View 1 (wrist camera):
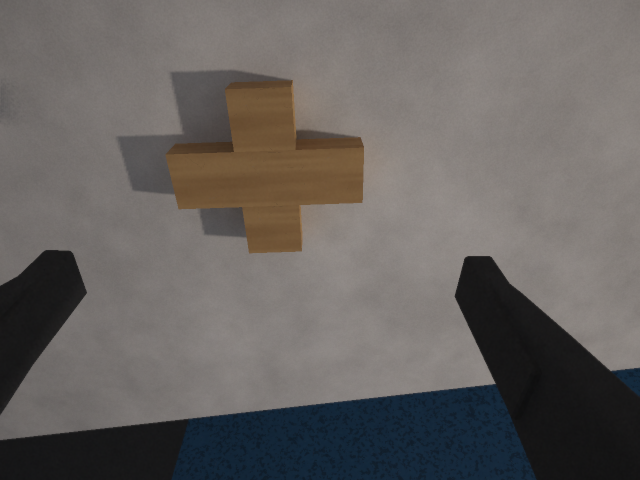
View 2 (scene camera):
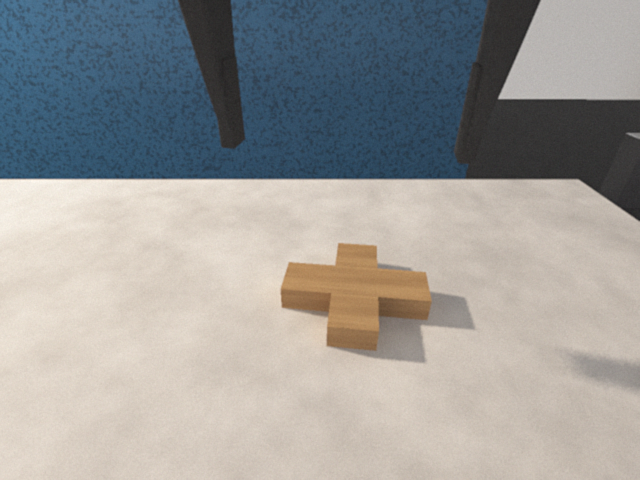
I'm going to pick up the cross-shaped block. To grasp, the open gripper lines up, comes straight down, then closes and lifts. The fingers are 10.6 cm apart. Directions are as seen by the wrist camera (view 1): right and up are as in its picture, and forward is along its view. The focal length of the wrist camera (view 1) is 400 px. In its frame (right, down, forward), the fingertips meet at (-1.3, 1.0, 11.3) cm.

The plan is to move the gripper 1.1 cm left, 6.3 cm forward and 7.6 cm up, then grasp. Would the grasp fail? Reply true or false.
false

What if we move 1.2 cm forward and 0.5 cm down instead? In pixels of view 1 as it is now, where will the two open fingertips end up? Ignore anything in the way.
(103, 286) and (445, 290)

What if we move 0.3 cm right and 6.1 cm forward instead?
(171, 261) and (416, 264)
